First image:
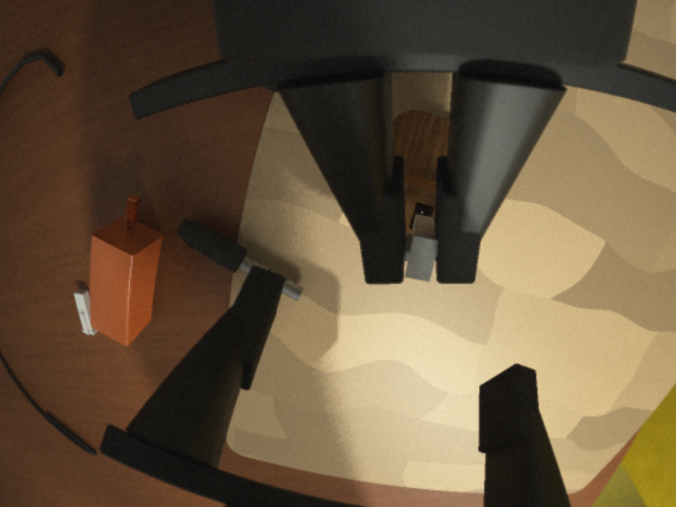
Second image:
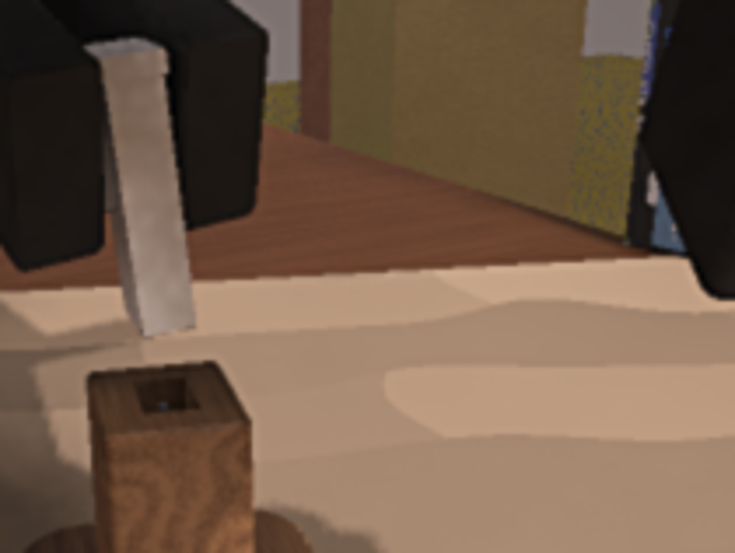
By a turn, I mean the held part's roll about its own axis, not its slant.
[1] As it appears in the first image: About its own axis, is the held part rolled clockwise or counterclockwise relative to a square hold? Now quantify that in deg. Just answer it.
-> 12° clockwise
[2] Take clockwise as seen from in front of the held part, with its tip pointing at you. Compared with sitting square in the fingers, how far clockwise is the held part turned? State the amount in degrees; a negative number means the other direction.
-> -12
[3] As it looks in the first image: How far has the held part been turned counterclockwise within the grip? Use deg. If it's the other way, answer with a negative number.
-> -12
